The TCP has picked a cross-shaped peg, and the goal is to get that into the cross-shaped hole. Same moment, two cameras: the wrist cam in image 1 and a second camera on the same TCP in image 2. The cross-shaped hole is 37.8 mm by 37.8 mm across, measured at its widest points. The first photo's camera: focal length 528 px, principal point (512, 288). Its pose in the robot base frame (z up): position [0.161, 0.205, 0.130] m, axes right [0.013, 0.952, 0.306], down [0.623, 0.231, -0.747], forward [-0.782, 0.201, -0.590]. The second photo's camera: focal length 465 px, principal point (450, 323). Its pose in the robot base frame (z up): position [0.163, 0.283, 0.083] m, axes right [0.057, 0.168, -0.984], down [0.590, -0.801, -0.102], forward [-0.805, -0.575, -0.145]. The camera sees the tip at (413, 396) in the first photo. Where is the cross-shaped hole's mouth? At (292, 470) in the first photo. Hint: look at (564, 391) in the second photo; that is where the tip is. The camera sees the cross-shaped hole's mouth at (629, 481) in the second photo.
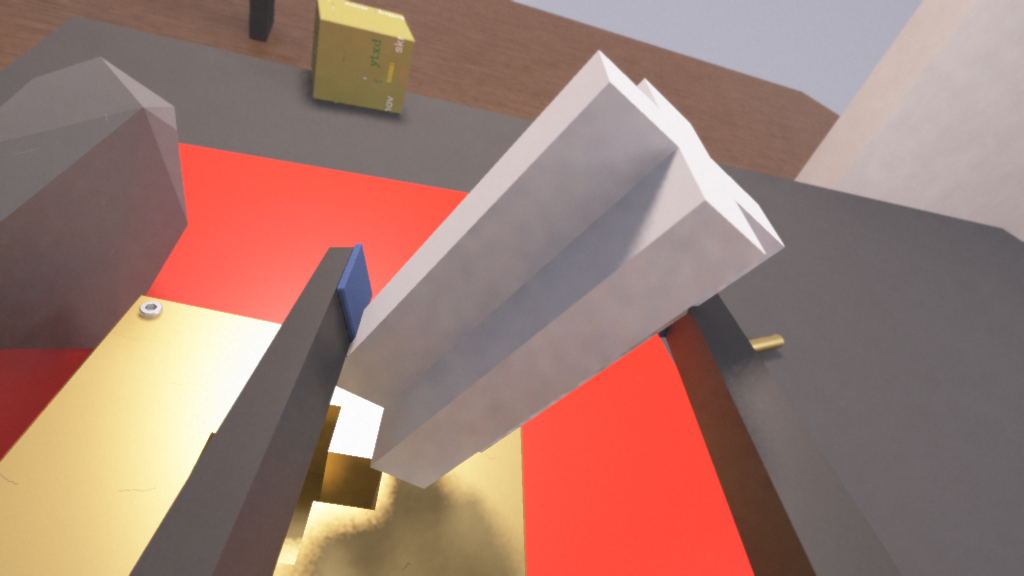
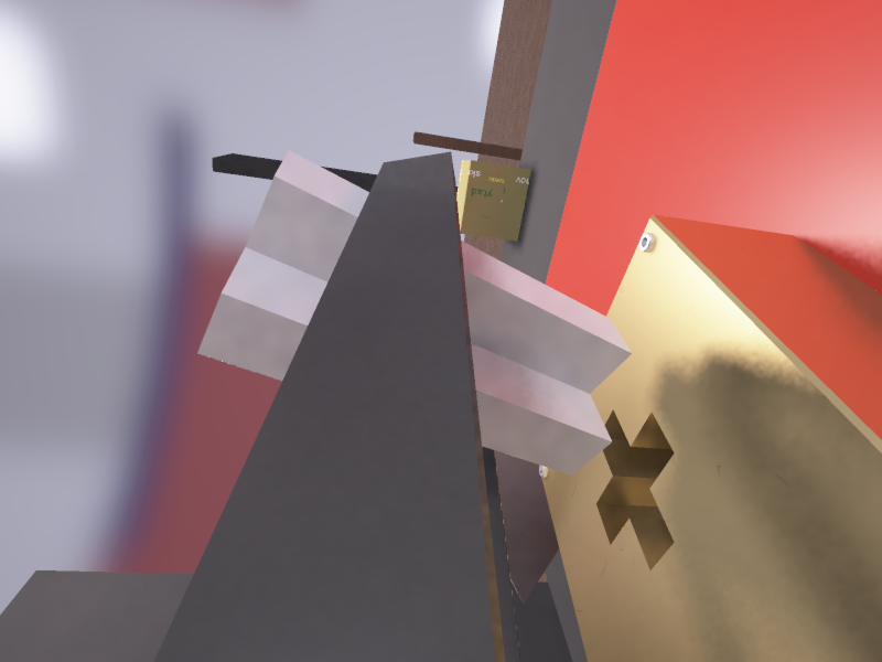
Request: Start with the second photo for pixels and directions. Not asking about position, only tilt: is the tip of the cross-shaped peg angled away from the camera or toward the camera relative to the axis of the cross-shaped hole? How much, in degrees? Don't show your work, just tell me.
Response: away, 19°
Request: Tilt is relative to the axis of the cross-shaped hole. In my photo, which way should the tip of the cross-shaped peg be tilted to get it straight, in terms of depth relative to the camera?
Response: Toward the camera
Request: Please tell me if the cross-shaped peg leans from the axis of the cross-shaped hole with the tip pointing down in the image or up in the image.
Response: down
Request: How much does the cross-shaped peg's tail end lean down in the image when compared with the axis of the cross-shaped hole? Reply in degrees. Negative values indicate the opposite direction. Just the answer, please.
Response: -12
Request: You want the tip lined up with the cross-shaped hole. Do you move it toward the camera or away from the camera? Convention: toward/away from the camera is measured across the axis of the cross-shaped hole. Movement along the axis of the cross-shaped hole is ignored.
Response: away
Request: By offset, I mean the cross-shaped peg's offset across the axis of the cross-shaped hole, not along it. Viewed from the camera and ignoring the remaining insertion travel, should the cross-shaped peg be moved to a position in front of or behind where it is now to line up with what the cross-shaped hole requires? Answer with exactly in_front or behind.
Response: behind
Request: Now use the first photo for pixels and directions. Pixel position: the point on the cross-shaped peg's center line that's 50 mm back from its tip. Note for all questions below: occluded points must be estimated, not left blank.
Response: (580, 252)
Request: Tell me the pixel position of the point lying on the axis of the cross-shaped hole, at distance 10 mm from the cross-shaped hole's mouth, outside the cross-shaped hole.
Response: (295, 444)
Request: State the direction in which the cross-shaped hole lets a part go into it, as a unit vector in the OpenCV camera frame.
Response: [-0.31, 0.75, 0.59]
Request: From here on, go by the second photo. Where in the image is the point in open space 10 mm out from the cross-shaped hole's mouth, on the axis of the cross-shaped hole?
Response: (592, 479)
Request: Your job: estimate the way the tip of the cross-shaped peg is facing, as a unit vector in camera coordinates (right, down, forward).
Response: [0.84, 0.37, 0.39]
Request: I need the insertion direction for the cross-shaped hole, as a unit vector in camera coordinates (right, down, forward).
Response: [0.98, 0.10, 0.14]
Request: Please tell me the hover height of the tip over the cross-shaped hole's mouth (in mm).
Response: 21.9 mm
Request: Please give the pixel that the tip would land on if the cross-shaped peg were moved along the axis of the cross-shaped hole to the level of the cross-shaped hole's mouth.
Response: (651, 399)
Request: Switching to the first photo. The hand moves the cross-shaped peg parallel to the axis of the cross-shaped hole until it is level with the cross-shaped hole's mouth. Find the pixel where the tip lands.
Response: (394, 454)
